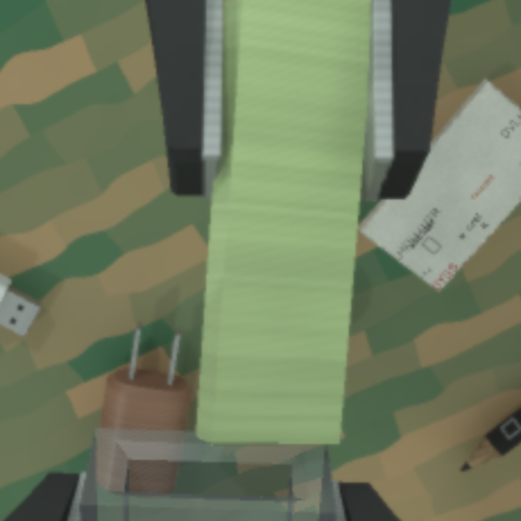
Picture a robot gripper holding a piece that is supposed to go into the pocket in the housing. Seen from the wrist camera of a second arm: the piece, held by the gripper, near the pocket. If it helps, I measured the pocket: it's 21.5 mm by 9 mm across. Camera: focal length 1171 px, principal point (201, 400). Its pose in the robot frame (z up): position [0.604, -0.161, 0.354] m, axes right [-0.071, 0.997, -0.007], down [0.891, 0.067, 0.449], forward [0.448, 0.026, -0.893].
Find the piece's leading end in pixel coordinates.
(267, 442)
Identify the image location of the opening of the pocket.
(209, 468)
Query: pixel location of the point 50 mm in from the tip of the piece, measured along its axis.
(298, 41)
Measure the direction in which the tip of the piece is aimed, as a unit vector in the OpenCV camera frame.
[-0.07, 0.99, 0.12]
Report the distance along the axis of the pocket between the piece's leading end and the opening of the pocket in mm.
3.6 mm
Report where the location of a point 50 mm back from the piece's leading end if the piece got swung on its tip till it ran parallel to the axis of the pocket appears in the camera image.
(291, 41)
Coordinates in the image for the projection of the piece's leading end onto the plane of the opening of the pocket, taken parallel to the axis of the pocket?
(266, 466)
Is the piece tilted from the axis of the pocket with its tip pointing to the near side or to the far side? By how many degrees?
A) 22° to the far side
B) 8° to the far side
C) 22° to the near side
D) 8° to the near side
C
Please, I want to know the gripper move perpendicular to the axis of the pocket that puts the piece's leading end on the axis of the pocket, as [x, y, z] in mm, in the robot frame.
[0.4, -7.4, 0.8]
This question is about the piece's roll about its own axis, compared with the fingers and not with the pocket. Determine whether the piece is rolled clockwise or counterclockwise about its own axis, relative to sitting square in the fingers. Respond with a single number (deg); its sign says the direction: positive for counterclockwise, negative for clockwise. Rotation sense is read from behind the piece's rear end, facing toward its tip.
23
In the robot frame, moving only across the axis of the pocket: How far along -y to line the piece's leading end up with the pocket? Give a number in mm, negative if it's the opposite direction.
7.4
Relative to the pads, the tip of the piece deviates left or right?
Left
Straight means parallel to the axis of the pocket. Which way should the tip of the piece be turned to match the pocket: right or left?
Right
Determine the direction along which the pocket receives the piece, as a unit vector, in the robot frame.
[1.00, 0.05, -0.03]
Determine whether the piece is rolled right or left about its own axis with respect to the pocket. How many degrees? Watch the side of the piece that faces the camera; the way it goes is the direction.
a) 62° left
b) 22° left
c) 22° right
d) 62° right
c
